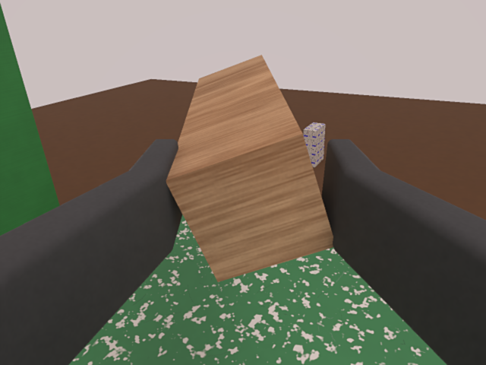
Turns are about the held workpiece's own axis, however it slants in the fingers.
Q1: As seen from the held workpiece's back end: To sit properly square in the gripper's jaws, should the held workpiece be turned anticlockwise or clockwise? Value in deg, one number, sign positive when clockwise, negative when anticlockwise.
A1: 20

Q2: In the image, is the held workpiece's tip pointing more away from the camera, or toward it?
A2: away

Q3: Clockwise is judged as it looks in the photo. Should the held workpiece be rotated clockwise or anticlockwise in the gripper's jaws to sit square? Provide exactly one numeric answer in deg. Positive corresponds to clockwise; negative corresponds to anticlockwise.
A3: 20

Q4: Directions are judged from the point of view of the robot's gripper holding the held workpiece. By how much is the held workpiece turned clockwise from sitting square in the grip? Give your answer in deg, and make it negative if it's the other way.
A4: -20
